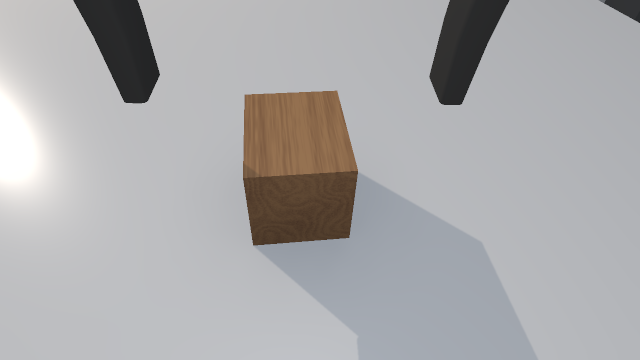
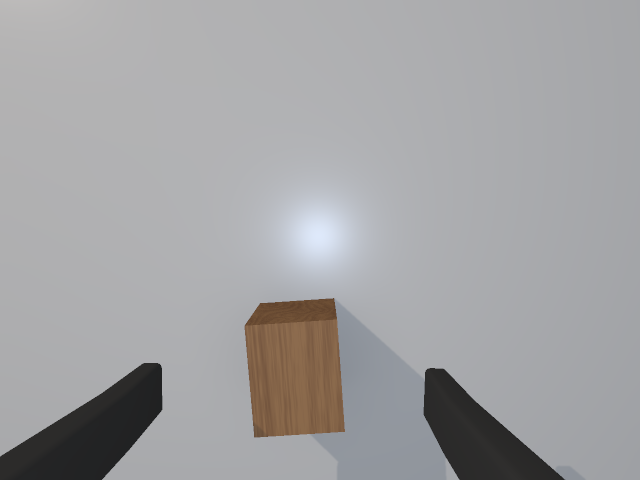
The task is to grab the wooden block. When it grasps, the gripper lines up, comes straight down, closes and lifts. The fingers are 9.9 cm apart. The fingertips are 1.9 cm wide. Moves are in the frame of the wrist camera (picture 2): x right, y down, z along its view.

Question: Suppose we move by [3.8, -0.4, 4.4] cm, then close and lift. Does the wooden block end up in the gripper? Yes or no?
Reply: No

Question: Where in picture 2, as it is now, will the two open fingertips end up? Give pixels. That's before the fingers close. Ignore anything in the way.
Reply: [275, 344] and [474, 348]

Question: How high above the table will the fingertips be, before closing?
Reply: 1.0 cm

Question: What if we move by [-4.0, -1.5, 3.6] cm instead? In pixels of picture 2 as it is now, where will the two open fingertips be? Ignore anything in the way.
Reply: [109, 326] and [317, 330]

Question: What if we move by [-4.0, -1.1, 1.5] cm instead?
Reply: [83, 347] and [319, 351]

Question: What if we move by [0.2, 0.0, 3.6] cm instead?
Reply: [199, 357] and [407, 361]

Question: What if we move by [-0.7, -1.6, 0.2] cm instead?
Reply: [146, 343] and [403, 347]
